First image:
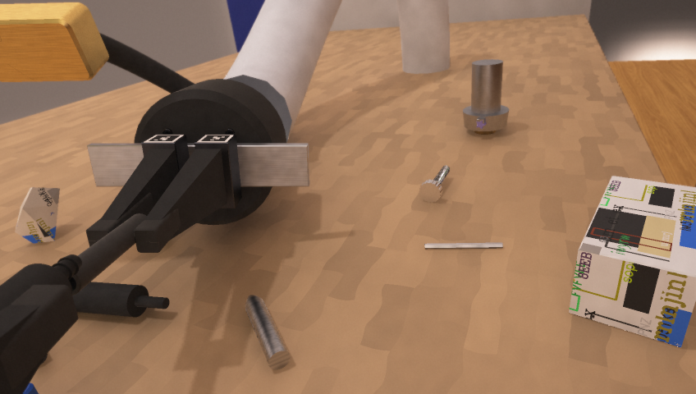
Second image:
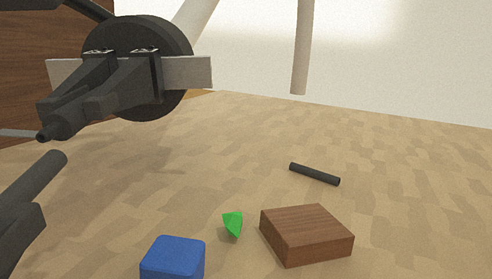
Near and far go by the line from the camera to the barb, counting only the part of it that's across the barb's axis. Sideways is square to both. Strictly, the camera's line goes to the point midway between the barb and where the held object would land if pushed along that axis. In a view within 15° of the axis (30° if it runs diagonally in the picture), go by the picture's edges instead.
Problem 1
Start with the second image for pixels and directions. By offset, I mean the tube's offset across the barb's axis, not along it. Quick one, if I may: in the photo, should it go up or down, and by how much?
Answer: Up, 10 mm
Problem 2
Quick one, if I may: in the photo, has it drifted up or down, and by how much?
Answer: Down, 10 mm
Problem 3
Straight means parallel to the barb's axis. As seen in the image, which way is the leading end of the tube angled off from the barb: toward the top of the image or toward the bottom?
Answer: top
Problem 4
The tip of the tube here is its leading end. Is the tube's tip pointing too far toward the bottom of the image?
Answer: No
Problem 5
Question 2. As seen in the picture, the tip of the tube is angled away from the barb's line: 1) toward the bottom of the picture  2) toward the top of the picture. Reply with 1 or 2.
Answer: 2
